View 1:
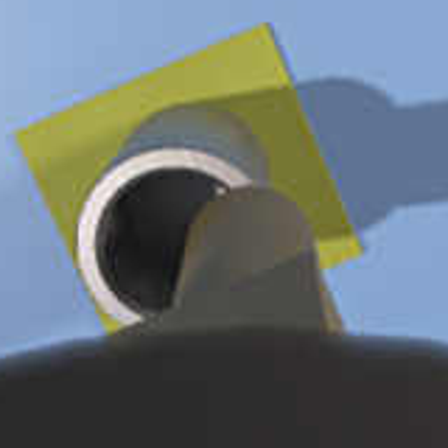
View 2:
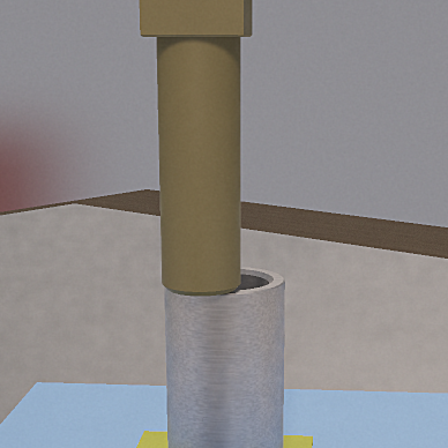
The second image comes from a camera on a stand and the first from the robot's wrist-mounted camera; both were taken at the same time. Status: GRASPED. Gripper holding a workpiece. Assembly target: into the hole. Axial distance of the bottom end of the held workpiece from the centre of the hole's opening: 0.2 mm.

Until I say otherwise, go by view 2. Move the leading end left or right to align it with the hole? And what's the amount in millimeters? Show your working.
Leading end at (201, 288), hole at (224, 279)
Gap along the axis ≈ 0.2 mm
Pushed straight in, it lands at (201, 288)
Its miss has a component of 23.2 px left
Scale that way ≈ 3.45 px/mm
Offset = 23.2 / 3.45 = 6.7 mm
So: Right, 6.7 mm
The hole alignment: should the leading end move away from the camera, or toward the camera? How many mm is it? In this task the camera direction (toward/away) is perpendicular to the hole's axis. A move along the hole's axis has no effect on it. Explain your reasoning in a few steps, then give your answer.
View 2: leading end at (201, 288), hole at (224, 279)
View 1: leading end at (251, 247), hole at (175, 246)
Let g be the gap along the axis, d the offset away from view 2's camera, and s the offset to the right in view 2
s ≈ -6.7 mm
In view 2 it looks -2.5 mm out along the axis: 0.97 g + 0.23 d = -2.5
In view 1 it looks 13.0 mm across the axis (right is positive): -0.71 d - 0.71 s = 13.0
Solving: g = 0.2 mm, d = -11.6 mm
So: Away, 11.6 mm
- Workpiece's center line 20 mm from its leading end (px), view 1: (251, 278)
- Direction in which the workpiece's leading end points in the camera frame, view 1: [0.00, -0.20, 0.98]
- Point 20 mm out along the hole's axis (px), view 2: (224, 212)
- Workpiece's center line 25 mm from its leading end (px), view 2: (200, 200)
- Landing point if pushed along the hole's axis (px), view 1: (251, 247)
